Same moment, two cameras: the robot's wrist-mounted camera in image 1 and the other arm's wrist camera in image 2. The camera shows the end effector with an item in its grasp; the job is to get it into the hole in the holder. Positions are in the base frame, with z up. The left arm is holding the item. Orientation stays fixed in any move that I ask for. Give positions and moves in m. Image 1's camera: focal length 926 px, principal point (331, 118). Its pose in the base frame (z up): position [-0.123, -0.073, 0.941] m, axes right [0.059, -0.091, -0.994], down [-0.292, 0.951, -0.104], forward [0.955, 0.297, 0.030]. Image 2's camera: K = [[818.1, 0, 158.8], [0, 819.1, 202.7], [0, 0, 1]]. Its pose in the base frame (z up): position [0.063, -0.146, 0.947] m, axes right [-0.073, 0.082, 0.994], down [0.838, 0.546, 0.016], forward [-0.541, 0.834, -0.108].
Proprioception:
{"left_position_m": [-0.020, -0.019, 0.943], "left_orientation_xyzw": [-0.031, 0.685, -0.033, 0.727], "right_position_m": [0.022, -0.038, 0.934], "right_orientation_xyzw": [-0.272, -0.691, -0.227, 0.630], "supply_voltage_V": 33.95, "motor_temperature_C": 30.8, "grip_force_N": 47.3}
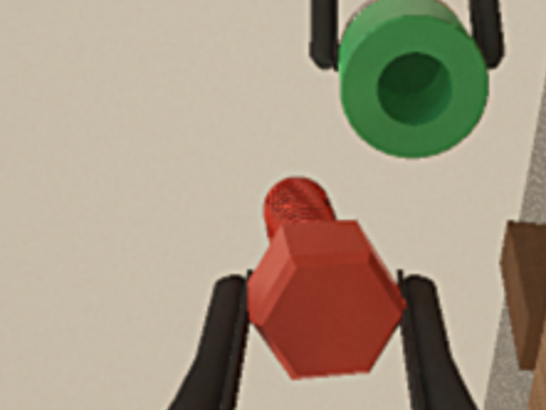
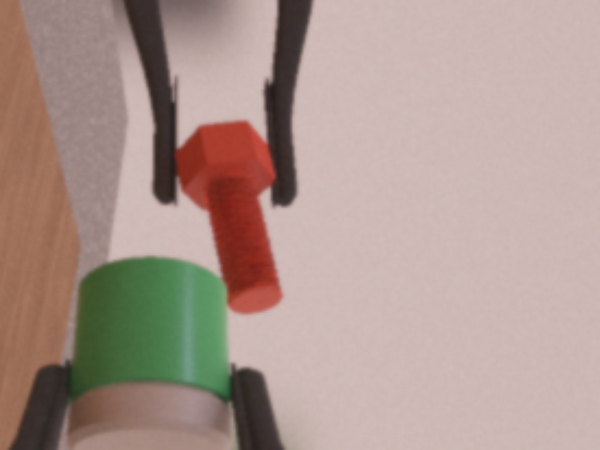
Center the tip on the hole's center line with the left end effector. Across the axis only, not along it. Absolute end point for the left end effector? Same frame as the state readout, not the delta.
[-0.019, -0.036, 0.927]
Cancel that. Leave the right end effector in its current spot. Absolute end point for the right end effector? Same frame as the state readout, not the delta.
[0.022, -0.038, 0.934]
